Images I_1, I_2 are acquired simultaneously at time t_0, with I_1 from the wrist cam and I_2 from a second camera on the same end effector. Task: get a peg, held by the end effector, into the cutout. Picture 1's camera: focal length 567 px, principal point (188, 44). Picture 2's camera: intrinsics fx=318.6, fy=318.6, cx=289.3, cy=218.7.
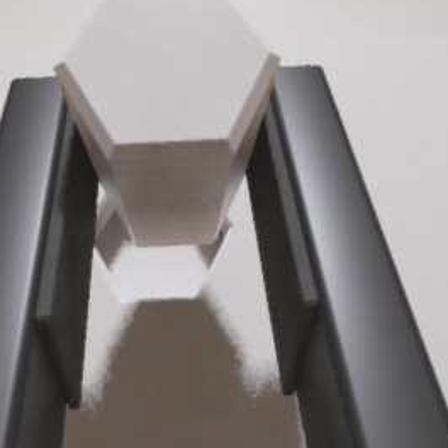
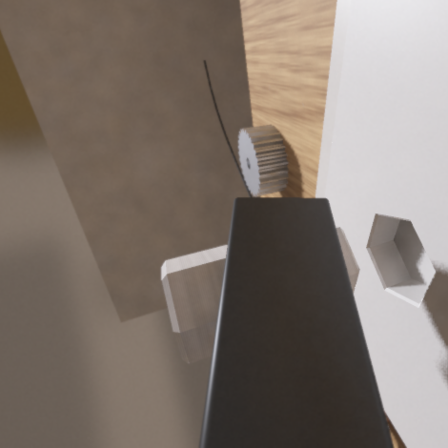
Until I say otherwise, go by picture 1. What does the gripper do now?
Shift the peg 3.2 mm left and 3.4 mm down in the image. Then slide it straight in.
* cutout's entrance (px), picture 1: (158, 229)
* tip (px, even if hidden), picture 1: (172, 183)
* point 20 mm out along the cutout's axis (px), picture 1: (151, 200)
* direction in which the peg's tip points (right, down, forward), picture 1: [-0.01, 0.51, 0.86]
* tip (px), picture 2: (337, 259)
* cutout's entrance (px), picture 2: (396, 258)
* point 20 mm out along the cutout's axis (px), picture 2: (334, 279)
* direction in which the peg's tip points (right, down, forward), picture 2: [0.91, -0.22, 0.35]
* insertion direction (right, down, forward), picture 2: [0.91, -0.23, 0.34]
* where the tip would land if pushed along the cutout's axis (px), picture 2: (391, 242)
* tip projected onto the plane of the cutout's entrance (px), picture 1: (175, 211)
